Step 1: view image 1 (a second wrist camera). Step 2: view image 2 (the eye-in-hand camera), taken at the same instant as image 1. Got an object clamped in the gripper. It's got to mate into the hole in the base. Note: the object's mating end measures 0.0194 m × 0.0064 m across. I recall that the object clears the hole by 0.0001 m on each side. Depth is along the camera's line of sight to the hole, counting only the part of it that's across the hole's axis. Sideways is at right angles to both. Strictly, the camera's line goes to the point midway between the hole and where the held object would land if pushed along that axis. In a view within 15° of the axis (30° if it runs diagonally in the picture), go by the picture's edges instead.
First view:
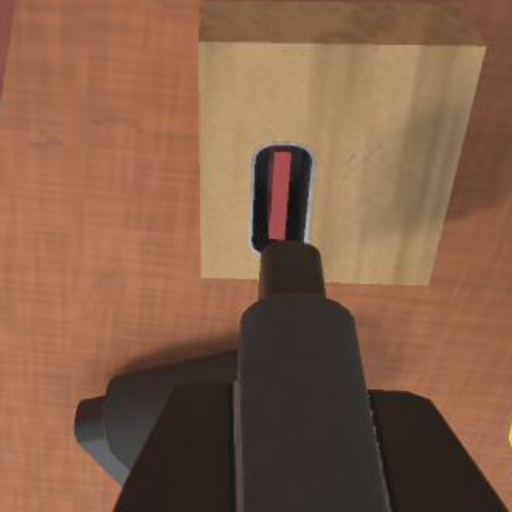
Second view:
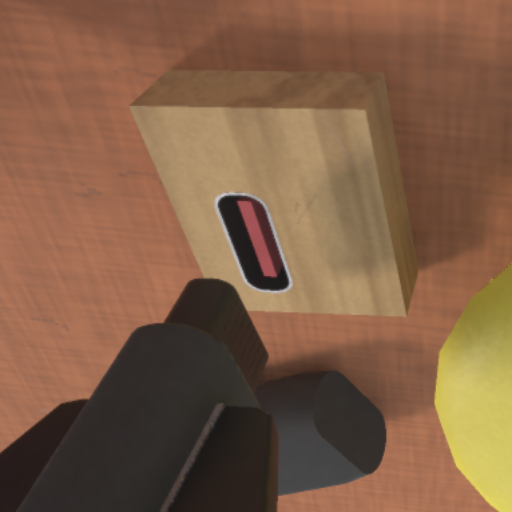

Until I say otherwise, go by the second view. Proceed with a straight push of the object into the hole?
No. Tilt the object's rear end 3° towards the camera, pivoting on its leading end. Move the object 2.1 mm left and 3.2 mm towards the camera. Then slide it straight in.
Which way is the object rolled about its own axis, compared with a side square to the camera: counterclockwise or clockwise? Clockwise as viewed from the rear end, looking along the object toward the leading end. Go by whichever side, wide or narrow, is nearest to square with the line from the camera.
counterclockwise
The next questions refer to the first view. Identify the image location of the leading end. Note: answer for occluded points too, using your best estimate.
(286, 291)
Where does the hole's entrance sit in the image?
(280, 203)
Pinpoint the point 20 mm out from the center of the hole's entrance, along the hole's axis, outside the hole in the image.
(298, 380)
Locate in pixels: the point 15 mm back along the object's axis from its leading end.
(300, 452)
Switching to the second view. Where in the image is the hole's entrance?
(255, 245)
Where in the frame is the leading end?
(230, 321)
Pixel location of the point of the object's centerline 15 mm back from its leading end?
(160, 460)
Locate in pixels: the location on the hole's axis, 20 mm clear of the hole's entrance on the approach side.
(166, 398)
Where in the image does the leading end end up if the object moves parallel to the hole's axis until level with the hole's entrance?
(262, 263)
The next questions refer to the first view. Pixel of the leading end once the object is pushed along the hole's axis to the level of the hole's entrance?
(279, 224)
